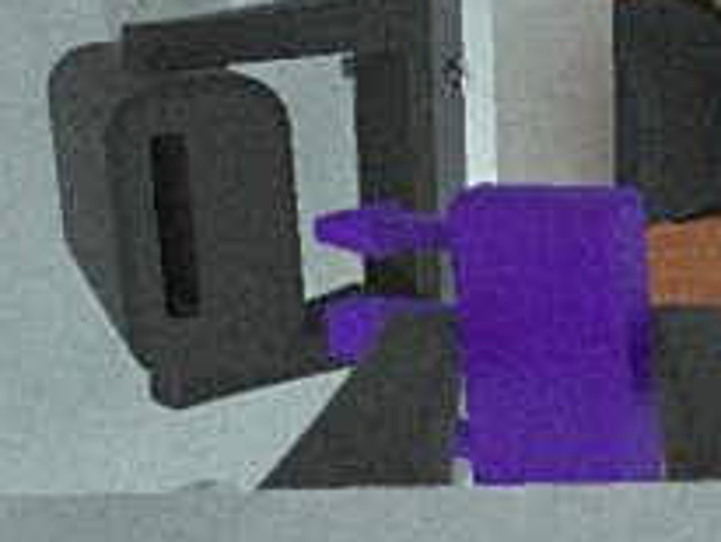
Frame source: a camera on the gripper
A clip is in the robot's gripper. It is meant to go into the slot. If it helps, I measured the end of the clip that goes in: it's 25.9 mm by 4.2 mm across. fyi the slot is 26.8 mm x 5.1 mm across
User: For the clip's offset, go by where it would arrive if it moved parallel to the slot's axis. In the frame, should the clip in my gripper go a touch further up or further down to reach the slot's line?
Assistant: down

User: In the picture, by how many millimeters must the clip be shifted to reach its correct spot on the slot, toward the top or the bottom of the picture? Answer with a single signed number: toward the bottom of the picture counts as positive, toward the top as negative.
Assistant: +1.4 mm

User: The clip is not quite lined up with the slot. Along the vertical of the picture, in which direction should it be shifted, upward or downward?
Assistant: Downward

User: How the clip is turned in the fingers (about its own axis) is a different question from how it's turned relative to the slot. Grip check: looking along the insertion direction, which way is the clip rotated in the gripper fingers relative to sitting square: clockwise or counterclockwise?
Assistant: Counterclockwise

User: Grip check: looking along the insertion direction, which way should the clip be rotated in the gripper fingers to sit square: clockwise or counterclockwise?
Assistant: Clockwise

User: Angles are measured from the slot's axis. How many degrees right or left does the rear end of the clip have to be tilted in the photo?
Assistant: 33.1° left.

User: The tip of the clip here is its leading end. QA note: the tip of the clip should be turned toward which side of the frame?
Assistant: Right

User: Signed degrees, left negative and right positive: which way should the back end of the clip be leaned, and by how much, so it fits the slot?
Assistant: -33.1°

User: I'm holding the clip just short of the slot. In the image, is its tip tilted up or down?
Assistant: Down

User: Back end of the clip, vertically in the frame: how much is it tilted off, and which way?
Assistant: 4.4°, up

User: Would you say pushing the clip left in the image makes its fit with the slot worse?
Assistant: No

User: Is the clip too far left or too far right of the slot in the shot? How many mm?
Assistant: Right, 4.6 mm

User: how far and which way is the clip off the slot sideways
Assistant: 4.6 mm right
